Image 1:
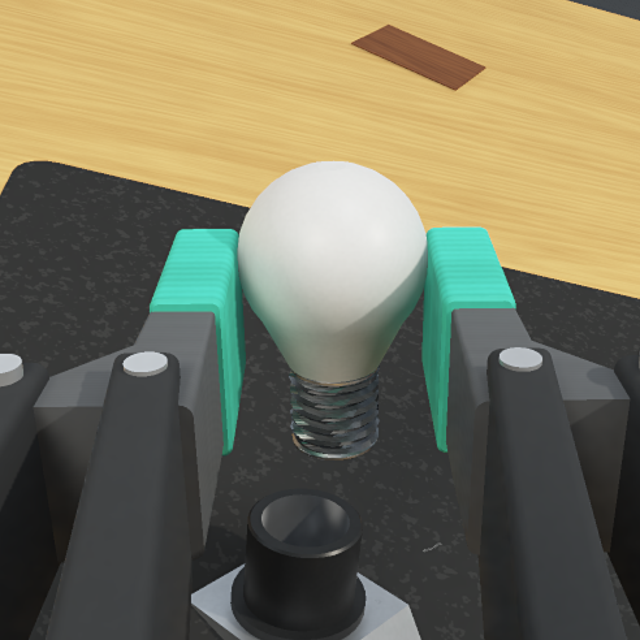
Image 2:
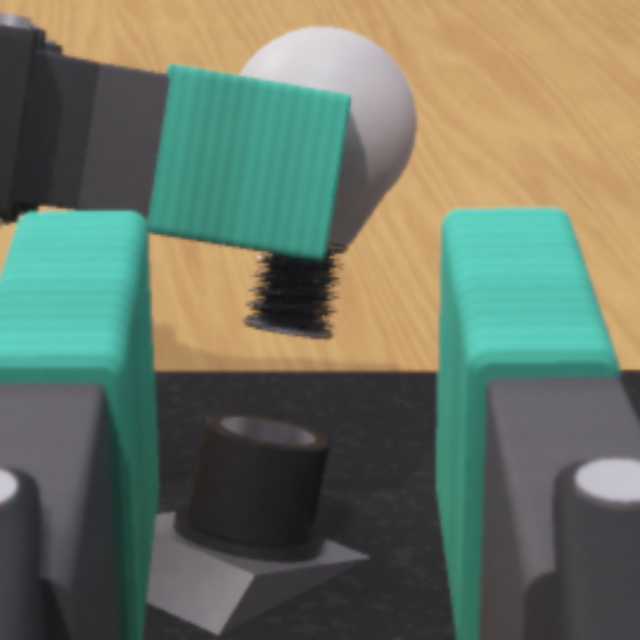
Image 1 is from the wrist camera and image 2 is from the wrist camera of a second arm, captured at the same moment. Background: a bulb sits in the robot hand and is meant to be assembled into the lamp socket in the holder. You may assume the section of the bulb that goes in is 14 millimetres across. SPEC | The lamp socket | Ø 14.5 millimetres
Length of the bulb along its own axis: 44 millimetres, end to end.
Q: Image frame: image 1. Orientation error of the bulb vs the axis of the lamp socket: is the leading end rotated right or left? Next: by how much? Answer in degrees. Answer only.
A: right, 5.6 deg
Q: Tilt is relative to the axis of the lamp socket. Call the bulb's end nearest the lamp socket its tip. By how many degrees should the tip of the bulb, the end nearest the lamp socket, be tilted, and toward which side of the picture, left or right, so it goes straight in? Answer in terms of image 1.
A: 5.6° to the left
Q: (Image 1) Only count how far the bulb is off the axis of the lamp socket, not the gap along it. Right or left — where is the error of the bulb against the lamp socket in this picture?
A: Right
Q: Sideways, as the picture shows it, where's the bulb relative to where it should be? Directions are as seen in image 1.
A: Too far right
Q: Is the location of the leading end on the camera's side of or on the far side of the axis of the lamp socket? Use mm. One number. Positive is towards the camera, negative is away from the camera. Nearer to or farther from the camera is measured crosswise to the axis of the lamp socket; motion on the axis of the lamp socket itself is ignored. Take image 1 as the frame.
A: -0.1
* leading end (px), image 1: (335, 438)
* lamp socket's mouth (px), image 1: (305, 519)
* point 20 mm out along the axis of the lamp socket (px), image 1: (315, 413)
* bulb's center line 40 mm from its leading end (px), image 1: (332, 196)
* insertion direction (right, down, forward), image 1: [-0.10, 0.91, 0.41]
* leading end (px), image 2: (287, 331)
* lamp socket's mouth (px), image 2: (268, 430)
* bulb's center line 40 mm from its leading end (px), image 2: (332, 59)
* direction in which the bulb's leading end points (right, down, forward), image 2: [-0.17, 0.98, 0.10]
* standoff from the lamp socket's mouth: 15.9 mm
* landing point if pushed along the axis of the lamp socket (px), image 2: (267, 435)
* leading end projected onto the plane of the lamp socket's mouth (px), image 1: (326, 521)
